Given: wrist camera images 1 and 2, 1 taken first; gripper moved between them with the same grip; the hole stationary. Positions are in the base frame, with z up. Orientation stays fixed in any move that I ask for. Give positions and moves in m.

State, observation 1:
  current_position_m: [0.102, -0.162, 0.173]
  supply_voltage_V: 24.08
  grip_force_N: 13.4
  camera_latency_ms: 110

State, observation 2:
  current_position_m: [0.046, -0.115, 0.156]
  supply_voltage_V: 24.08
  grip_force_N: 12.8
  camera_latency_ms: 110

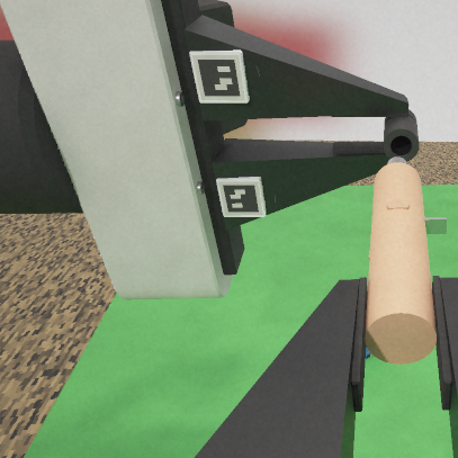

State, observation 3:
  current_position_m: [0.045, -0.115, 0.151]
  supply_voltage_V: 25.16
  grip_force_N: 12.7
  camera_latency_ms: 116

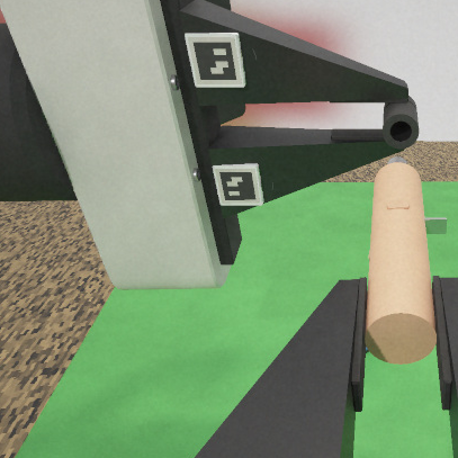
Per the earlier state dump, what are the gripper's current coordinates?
[0.045, -0.115, 0.151]

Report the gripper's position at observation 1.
[0.102, -0.162, 0.173]
